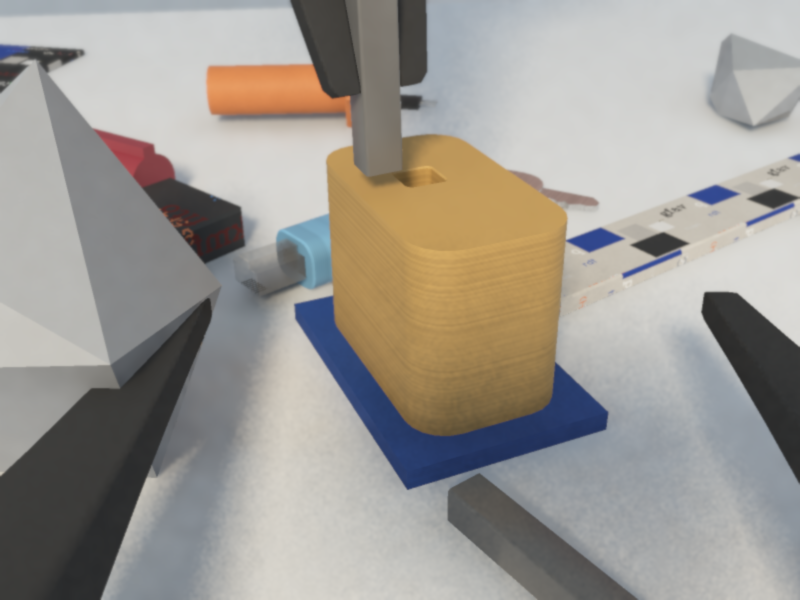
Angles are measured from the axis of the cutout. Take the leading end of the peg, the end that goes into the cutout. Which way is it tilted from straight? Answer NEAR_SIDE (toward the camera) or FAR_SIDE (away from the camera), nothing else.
FAR_SIDE
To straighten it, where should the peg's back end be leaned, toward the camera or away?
It should be leaned away from the camera.
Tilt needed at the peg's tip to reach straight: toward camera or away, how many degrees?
Toward, 2°
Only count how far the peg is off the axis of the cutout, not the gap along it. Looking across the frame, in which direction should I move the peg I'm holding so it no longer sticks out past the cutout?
To the right.
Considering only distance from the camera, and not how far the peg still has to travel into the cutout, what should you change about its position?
Move it farther from the camera
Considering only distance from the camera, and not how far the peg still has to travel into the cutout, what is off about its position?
It is too close to the camera
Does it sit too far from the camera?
No.
